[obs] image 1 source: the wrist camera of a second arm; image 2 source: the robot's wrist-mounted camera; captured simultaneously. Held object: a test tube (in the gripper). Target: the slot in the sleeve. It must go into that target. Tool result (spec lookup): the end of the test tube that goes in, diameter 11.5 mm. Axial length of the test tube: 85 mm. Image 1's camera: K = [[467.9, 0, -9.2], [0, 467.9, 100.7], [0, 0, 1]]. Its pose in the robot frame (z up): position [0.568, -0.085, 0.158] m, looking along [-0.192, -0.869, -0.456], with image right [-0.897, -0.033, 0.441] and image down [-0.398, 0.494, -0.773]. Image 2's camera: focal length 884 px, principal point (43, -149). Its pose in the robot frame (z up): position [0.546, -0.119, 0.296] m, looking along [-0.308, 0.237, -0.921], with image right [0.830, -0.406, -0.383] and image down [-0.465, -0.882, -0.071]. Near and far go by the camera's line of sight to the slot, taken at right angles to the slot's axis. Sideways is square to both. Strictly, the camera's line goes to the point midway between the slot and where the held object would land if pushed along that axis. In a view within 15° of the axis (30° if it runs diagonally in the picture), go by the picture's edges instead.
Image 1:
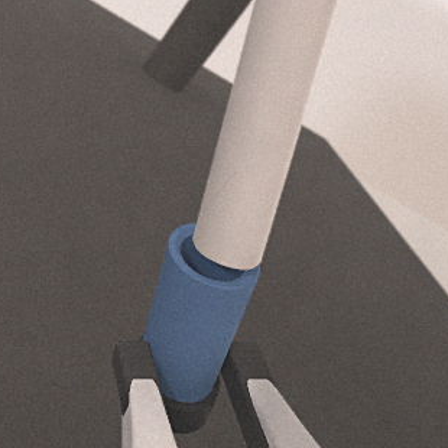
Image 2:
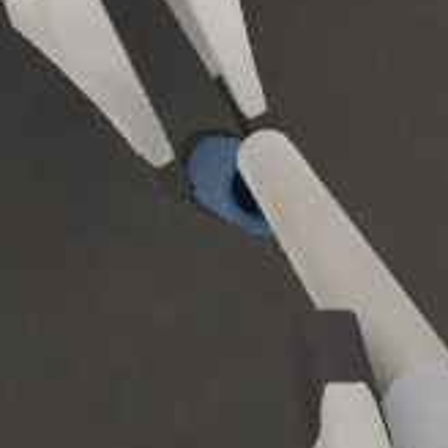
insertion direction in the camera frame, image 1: [0.00, 0.87, 0.49]
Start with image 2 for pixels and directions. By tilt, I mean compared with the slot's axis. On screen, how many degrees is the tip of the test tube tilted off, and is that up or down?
19°, up
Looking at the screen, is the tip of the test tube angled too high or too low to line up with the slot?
Too high
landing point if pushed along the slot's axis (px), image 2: (257, 154)
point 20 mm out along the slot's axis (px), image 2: (292, 199)
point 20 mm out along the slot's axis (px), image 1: (239, 174)
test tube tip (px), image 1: (224, 253)
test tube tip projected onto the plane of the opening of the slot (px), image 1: (216, 277)
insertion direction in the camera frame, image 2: [-0.02, 0.27, 0.96]
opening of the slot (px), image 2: (263, 188)
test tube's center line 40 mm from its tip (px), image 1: (284, 38)
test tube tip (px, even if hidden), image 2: (265, 156)
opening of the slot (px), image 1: (213, 252)
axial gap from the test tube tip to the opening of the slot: 6.5 mm
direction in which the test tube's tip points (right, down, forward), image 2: [-0.02, -0.07, 1.00]
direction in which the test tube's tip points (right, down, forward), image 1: [-0.15, 0.97, 0.21]
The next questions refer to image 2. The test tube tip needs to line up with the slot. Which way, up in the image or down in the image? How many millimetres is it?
down, 6.5 mm
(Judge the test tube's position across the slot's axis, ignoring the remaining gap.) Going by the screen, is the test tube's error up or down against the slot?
The error is up on the screen.
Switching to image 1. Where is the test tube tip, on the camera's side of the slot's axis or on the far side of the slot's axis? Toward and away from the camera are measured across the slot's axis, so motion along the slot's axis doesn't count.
camera's side
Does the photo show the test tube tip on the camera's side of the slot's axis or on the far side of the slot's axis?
camera's side
